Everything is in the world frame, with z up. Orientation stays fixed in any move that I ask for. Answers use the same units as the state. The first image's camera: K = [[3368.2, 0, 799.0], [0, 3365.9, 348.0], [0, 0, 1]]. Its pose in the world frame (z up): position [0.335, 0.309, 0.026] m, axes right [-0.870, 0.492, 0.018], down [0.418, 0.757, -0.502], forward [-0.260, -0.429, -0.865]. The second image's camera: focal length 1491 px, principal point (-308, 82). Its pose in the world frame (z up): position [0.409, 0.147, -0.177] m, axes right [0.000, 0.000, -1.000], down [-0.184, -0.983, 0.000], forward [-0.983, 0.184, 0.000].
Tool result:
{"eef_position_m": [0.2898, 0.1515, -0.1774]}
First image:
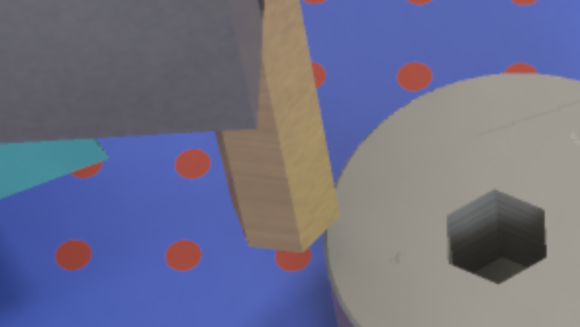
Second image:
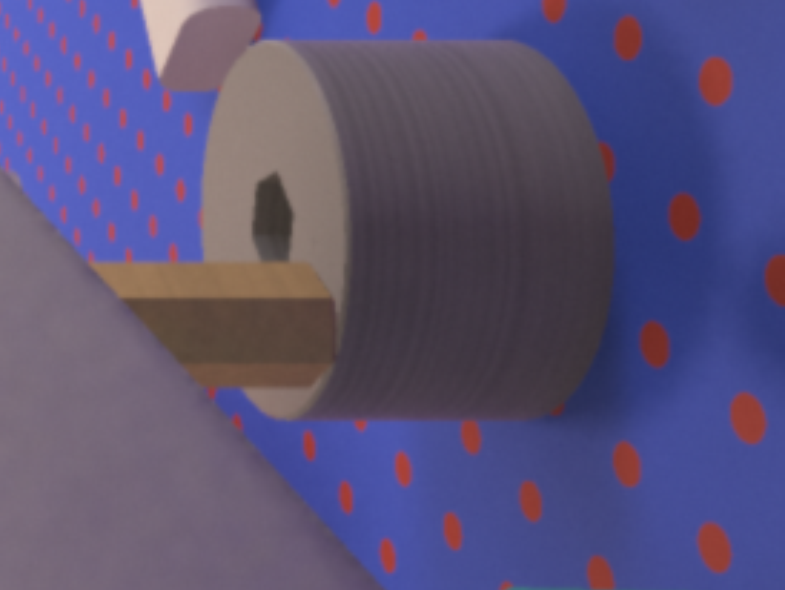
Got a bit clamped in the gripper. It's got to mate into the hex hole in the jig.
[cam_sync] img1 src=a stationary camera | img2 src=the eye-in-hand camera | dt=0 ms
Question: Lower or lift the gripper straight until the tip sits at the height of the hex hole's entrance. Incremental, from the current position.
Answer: [0.0000, 0.0000, -0.0033]
